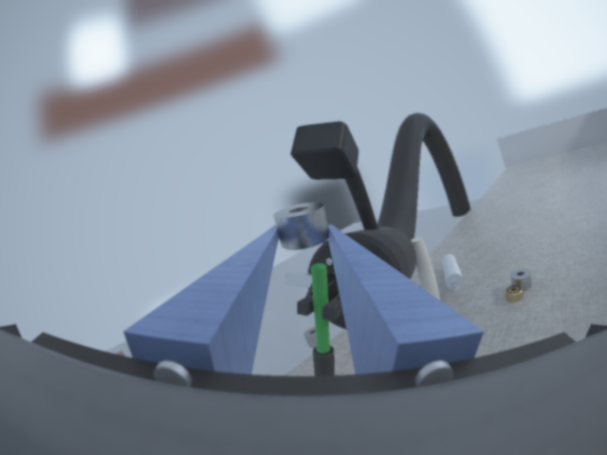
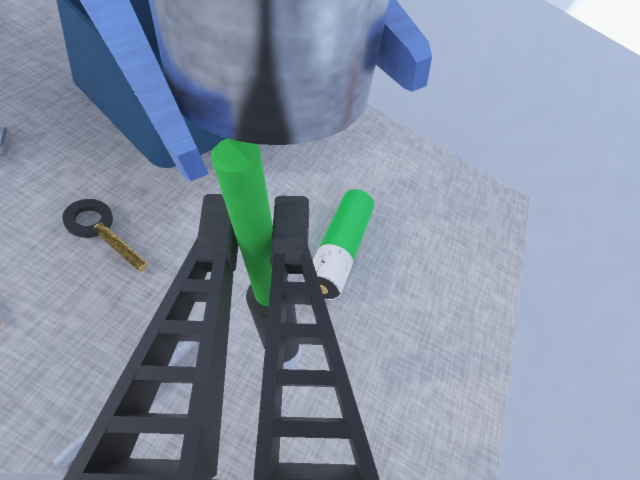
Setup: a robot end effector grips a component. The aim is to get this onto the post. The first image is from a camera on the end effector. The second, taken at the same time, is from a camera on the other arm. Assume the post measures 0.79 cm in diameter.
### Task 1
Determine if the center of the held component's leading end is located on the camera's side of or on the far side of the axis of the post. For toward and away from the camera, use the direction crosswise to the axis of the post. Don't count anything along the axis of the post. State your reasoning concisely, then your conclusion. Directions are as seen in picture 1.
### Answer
Picture 1: leading end at (305, 240), post at (318, 265)
Picture 2: leading end at (271, 84), post at (235, 150)
Let g be the gap along the axis, d the offset away from picture 1's camera, and s the offset to the right in picture 1
s ≈ -6.0 mm
In picture 1 it looks 13.5 mm out along the axis: 0.93 g + 0.36 d + 0.01 s = 13.5
In picture 2 it looks 7.3 mm out along the axis: 0.72 g - 0.69 d - 0.12 s = 7.3
Solving: g = 13.0 mm, d = 4.0 mm
So: Far side
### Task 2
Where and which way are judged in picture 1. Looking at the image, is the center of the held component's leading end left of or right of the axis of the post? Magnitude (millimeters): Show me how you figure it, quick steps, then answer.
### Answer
Leading end at (305, 240), post at (318, 265)
Gap along the axis ≈ 12.9 mm
Pushed straight on, it lands at (307, 263)
Its miss has a component of 11.4 px left
Scale that way ≈ 1.92 px/mm
Offset = 11.4 / 1.92 = 5.9 mm
So: Left, 5.9 mm
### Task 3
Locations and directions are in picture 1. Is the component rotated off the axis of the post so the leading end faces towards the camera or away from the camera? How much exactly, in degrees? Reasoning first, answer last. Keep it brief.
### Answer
If it were straight, the component would be seen about 74° from end-on
It's seen about 71° from end-on
Its back end leans 74 - 71 = 3° towards the camera, so its leading end points away from the camera
So: Away, 3°
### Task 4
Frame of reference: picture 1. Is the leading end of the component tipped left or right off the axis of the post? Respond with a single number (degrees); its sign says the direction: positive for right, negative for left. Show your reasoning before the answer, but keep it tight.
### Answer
Leading end at (305, 240)
10 mm back along its center line: (301, 221)
If it were straight, that would be at (303, 221)
The difference has a component of 2.7 px left
At about 1.98 px/mm, that's 2.7 / 1.98 = 1.4 mm
Its back end leans asin(1.4 / 10) = 8° that way, so its leading end points right
So: 8
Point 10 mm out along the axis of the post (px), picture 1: (317, 247)
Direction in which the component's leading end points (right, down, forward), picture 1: [0.21, 0.94, 0.28]
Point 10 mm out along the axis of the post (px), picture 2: (222, 98)
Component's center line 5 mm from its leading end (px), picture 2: (271, 46)
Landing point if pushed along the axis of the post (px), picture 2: (279, 155)
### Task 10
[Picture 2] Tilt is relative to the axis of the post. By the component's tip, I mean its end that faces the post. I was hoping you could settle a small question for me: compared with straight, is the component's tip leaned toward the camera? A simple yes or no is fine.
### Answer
Yes
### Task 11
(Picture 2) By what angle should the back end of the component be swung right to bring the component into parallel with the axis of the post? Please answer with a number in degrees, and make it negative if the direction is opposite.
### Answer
-7
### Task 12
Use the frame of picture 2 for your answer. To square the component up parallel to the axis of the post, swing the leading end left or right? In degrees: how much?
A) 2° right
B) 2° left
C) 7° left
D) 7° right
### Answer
D
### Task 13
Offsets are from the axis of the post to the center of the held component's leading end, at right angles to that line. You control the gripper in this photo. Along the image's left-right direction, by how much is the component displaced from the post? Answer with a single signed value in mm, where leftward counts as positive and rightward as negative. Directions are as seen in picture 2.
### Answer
-6.7 mm
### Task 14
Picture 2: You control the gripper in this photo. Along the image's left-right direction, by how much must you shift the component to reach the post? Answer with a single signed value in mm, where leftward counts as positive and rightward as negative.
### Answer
+6.7 mm
